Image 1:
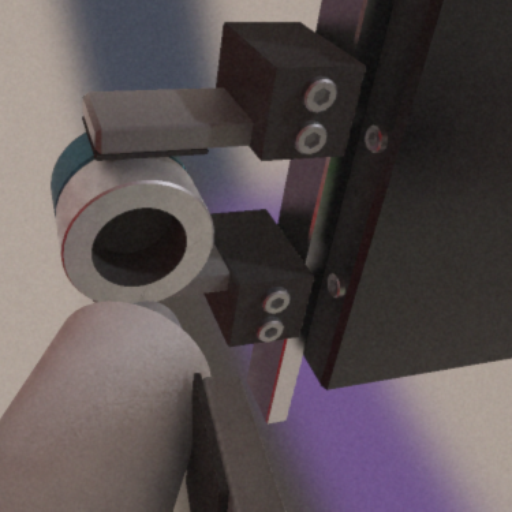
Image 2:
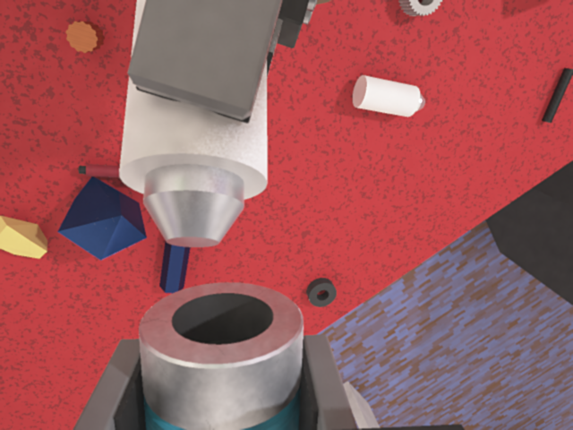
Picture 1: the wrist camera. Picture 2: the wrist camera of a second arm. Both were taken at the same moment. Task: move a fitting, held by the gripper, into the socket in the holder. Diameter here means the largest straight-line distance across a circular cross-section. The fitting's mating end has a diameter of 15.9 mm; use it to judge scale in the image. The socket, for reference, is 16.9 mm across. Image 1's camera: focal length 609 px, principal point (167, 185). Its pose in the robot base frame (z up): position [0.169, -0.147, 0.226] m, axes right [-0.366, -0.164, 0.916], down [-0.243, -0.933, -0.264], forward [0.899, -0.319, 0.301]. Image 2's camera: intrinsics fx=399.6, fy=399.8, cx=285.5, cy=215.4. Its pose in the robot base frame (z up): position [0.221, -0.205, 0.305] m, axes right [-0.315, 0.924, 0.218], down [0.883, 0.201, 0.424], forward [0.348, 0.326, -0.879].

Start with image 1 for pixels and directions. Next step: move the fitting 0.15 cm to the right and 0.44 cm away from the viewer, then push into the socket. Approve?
Not yet. That move goes the wrong way. Swing the fitting's tail end 29° to the right and 10° away from the viewer, pivoting on its tip. Shift the fitting 0.15 cm to the right and 0.44 cm toward the viewer. Then guide it straight in.
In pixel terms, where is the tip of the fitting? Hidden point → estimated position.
(153, 321)
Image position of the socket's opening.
(140, 248)
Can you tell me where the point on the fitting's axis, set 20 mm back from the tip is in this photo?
(106, 421)
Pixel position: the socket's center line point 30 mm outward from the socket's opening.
(186, 385)
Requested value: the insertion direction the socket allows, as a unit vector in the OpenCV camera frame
[-0.24, -0.51, 0.83]
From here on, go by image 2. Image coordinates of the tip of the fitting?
(193, 242)
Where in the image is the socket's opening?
(223, 315)
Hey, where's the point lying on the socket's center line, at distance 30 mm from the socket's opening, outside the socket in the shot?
(221, 133)
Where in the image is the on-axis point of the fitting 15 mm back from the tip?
(197, 154)
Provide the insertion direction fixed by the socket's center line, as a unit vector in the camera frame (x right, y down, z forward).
[-0.03, 0.96, 0.27]
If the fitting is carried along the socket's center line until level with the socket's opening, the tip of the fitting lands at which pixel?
(195, 315)
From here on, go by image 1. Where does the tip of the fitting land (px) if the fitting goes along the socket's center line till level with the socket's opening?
(137, 270)
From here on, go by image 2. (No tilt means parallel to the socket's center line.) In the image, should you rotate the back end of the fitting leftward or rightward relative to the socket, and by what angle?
Leftward, 3°
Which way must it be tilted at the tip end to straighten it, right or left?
right
